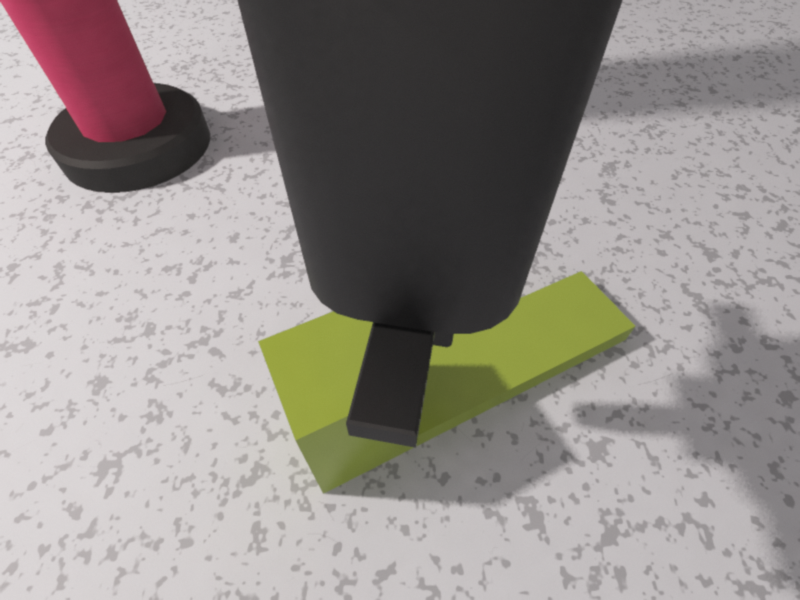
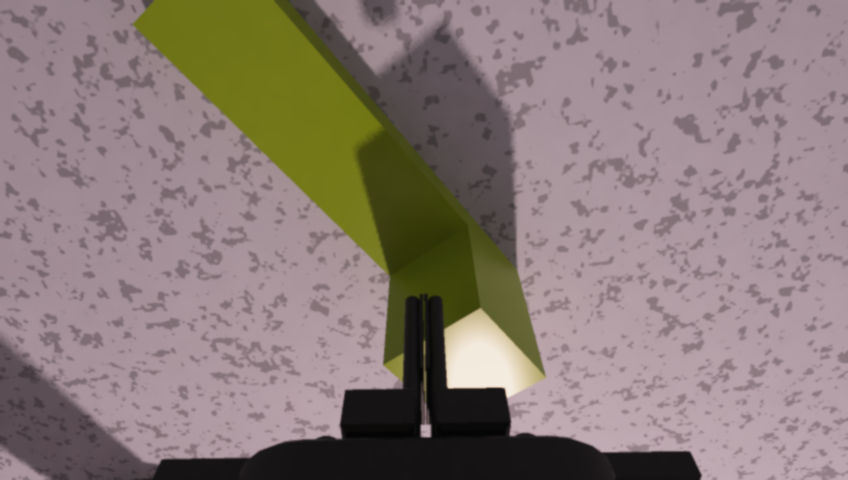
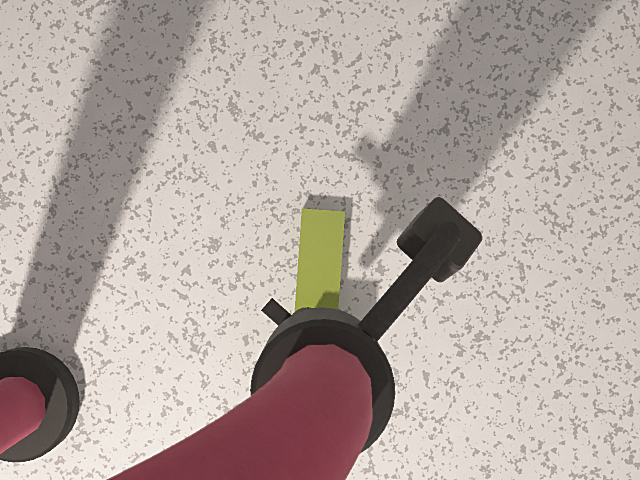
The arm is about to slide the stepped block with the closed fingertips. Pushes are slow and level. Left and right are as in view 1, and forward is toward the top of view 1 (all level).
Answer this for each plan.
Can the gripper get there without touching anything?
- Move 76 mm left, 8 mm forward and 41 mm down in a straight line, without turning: No
